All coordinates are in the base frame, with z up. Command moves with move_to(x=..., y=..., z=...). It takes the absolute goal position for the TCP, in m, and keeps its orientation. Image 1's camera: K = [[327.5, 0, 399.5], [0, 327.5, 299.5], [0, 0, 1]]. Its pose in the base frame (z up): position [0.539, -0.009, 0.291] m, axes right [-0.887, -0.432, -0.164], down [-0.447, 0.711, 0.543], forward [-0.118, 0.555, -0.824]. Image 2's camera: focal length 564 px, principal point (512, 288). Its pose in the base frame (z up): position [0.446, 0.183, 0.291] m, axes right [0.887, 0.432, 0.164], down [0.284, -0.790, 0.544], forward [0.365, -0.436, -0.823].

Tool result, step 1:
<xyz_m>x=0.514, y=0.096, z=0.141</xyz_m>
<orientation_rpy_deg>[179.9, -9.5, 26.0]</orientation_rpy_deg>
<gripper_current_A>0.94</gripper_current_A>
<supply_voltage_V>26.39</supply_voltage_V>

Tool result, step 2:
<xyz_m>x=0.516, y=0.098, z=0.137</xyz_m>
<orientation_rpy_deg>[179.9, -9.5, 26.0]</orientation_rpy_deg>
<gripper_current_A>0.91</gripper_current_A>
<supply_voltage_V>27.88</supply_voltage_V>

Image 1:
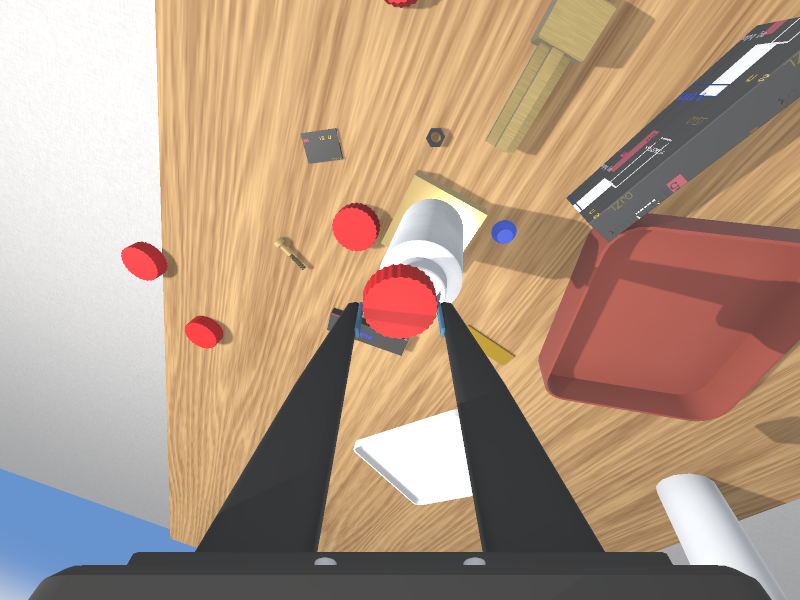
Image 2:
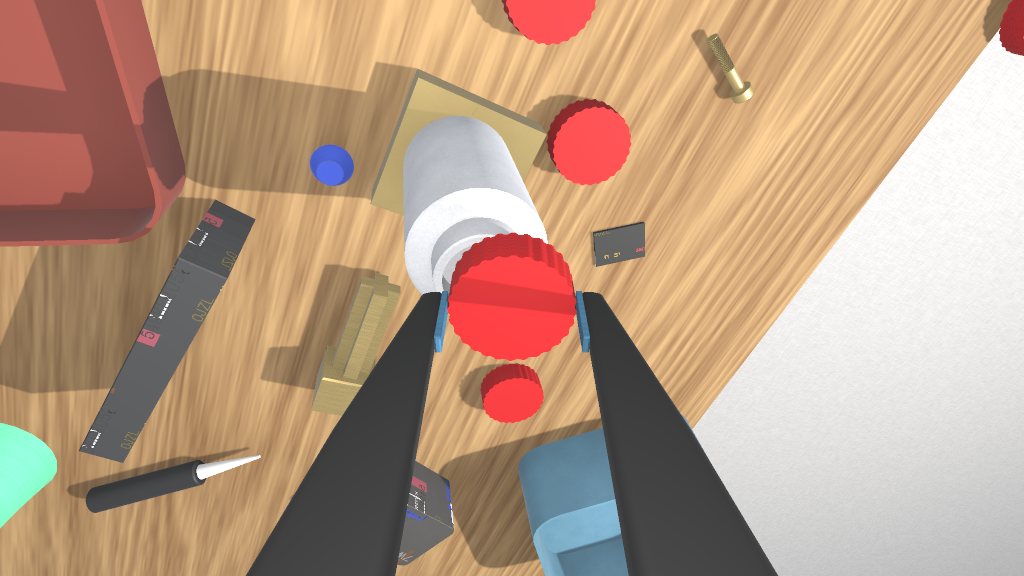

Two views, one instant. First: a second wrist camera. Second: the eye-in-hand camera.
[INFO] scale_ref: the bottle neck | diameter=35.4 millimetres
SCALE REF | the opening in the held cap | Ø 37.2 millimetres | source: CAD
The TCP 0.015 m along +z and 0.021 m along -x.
move_to(x=0.495, y=0.098, z=0.152)
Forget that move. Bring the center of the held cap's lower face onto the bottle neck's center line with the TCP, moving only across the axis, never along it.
move_to(x=0.507, y=0.094, z=0.137)
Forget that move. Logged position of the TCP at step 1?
x=0.514, y=0.096, z=0.141
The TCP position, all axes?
x=0.516, y=0.098, z=0.137
